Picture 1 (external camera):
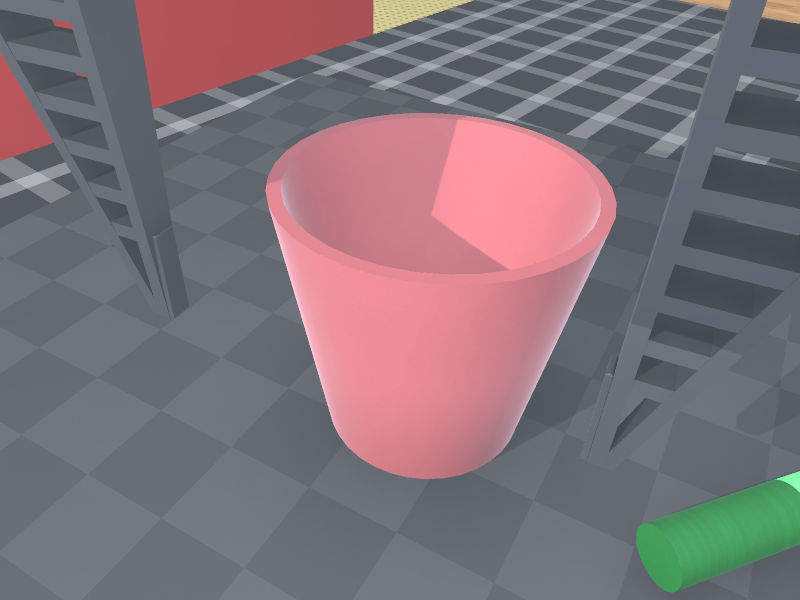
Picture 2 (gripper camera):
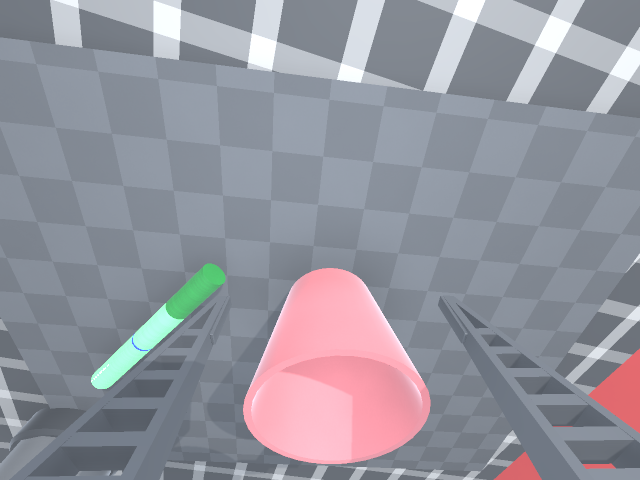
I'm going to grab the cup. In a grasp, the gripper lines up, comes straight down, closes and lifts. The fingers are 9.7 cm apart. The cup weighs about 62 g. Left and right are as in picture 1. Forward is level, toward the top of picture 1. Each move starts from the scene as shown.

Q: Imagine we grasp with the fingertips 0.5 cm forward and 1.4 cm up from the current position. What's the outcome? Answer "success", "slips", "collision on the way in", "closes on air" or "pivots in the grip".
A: slips

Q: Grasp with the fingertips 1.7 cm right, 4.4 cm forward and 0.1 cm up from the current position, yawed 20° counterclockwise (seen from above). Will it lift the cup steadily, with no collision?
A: Yes

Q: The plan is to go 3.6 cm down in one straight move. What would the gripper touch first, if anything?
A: Nothing

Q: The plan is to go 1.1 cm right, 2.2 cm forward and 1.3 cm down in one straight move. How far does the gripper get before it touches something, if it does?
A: All the way

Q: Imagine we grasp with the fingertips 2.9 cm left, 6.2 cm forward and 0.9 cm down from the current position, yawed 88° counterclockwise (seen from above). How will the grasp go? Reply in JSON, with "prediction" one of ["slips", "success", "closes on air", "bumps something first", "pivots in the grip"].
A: {"prediction": "closes on air"}

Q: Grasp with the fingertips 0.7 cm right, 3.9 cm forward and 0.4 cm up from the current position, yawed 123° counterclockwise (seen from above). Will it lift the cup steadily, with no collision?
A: Yes

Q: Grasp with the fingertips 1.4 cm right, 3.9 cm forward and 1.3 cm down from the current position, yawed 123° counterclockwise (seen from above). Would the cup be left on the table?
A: No.

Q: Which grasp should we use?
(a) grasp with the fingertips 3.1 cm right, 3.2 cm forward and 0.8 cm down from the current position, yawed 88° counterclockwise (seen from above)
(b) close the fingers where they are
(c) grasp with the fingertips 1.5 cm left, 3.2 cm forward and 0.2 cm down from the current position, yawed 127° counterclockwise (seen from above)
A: (a)
